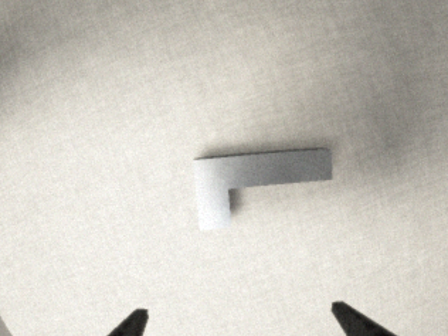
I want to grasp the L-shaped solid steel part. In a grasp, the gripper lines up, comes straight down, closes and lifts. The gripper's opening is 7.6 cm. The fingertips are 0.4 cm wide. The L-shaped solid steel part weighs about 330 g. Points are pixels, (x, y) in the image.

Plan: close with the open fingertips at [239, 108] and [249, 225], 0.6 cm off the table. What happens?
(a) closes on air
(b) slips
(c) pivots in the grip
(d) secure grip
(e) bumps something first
d
